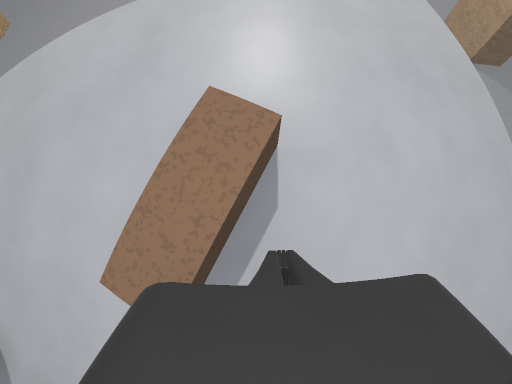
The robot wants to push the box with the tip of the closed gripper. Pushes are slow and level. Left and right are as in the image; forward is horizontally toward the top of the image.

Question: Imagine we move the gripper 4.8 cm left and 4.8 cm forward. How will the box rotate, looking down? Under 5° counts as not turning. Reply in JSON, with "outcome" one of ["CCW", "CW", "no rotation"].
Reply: {"outcome": "CCW"}

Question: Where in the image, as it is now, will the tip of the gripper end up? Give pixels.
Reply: (194, 172)

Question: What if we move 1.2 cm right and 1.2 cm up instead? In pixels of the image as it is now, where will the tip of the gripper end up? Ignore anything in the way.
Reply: (308, 259)

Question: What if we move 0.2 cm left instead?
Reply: (276, 258)
